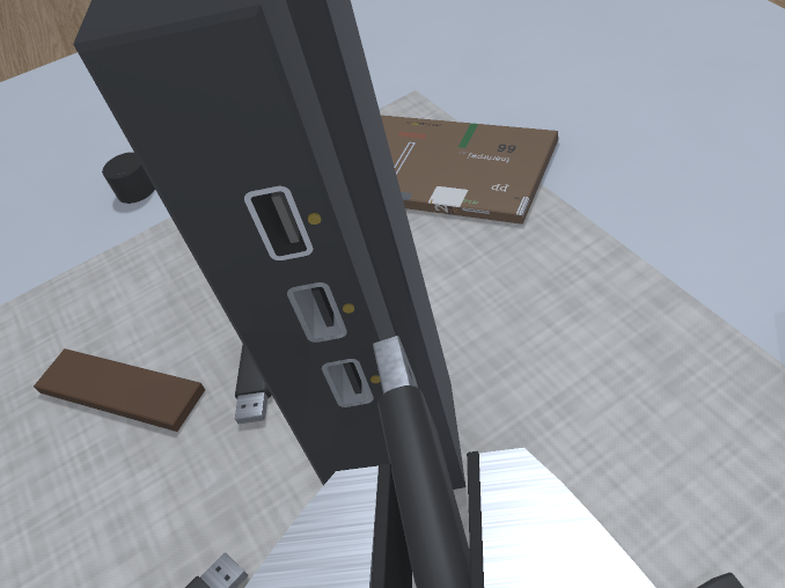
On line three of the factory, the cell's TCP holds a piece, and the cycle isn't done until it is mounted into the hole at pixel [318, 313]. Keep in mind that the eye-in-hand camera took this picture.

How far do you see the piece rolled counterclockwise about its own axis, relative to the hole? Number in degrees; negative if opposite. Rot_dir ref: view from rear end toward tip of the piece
2.8

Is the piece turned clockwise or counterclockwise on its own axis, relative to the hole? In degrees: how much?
2.8° counterclockwise

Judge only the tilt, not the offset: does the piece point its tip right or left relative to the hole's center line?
Left

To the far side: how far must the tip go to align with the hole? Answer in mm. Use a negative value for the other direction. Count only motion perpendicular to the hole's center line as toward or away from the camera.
-2.5

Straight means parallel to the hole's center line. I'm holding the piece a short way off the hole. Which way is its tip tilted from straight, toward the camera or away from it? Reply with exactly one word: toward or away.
away

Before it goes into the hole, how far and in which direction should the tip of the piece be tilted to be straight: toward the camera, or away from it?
5.1° toward the camera
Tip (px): (394, 361)
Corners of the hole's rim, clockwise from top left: (292, 291), (322, 285), (342, 333), (313, 339)
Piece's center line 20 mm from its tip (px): (417, 457)
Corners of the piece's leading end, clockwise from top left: (372, 342), (398, 334), (415, 379), (391, 387)
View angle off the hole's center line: 47.9°
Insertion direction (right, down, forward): [-0.10, -0.73, 0.68]
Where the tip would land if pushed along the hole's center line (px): (391, 319)
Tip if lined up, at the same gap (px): (317, 356)
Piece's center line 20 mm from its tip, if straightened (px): (403, 465)
